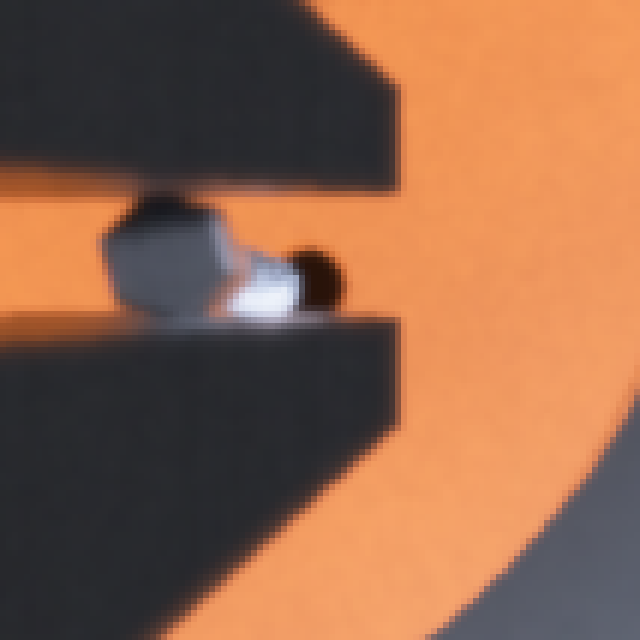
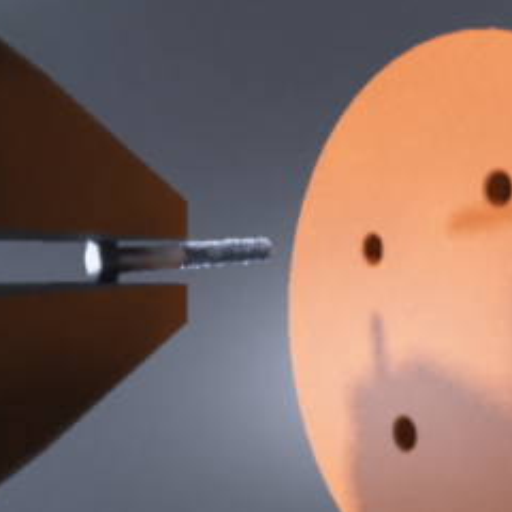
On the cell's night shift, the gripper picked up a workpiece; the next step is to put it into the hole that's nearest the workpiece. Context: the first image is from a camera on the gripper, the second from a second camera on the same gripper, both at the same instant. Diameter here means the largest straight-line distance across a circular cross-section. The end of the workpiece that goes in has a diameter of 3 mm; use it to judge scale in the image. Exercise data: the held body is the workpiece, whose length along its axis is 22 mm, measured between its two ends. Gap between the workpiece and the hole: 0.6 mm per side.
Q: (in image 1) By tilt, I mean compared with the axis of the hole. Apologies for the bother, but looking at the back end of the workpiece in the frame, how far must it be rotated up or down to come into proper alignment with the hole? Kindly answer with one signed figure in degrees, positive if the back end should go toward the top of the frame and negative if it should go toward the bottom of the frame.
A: -4°

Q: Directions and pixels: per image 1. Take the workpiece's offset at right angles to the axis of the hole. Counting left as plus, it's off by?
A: -1 mm

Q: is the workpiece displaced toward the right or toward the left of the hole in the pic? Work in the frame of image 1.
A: toward the right

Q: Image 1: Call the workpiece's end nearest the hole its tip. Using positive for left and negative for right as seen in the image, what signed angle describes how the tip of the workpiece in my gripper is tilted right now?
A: 2°

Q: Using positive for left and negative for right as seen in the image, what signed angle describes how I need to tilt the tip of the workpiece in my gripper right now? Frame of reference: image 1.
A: -2°
